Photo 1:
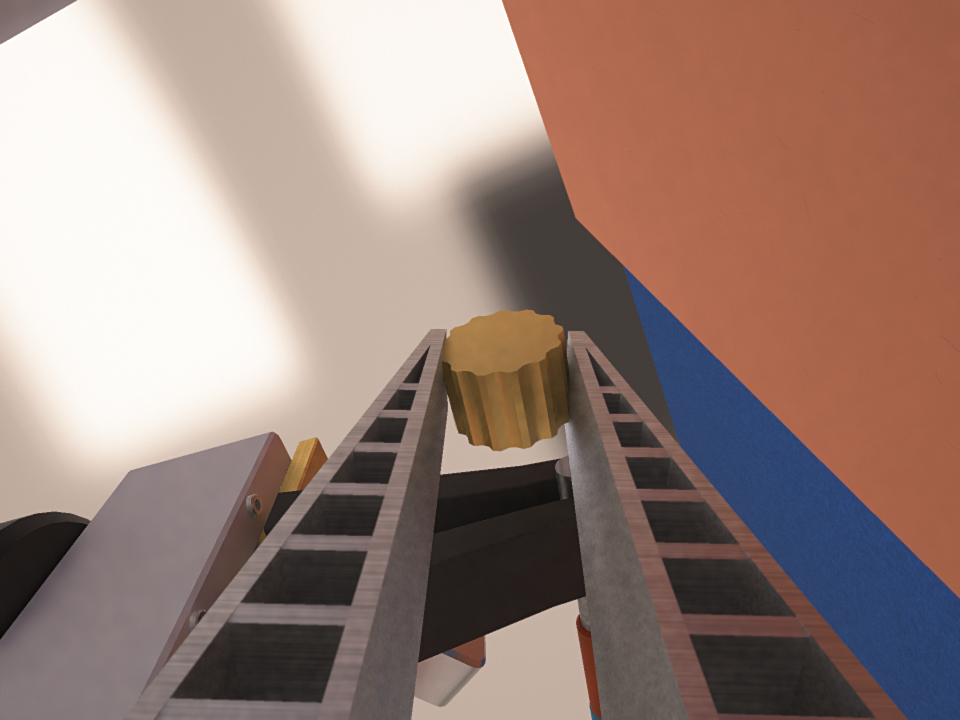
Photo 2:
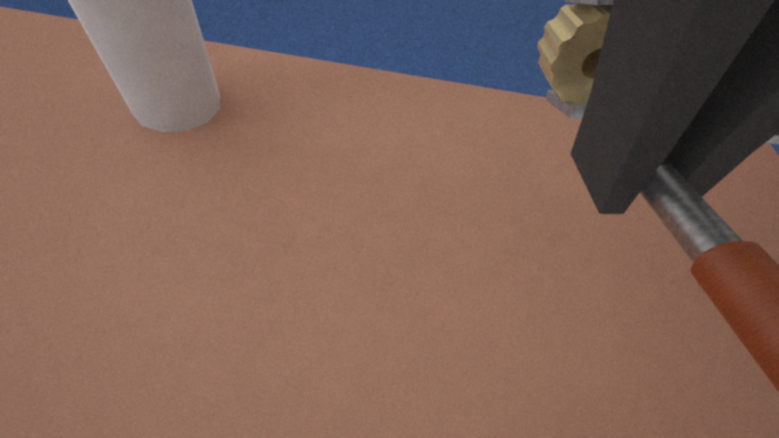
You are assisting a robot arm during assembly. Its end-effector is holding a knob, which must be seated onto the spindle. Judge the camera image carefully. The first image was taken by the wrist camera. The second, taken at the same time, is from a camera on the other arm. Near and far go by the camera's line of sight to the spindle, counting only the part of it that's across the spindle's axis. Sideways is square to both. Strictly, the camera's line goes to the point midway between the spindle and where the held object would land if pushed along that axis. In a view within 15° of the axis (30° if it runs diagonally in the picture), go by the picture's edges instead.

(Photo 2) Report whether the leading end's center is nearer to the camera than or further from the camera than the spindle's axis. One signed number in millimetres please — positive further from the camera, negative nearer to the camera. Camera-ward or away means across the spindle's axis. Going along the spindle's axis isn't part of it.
-6.4
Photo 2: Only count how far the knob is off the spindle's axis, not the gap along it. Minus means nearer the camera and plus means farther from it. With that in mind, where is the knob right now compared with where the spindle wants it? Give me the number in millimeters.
-6.4 mm
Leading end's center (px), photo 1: (514, 412)
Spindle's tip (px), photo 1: (573, 465)
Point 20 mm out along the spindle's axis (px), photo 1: (559, 372)
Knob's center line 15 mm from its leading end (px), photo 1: (500, 342)
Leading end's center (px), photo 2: (597, 63)
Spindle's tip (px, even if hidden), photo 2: (609, 124)
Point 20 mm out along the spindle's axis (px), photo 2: (578, 87)
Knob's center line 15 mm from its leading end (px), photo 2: (579, 42)
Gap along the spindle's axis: 12.8 mm
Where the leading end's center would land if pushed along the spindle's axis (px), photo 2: (621, 86)
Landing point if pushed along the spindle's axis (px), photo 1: (525, 469)
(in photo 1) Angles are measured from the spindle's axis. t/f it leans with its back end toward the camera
true
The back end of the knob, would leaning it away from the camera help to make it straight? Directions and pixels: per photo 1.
Yes
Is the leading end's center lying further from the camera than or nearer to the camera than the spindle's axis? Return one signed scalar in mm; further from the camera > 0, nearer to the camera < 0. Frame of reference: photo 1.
1.2
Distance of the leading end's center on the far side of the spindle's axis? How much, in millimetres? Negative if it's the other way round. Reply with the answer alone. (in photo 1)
1.2
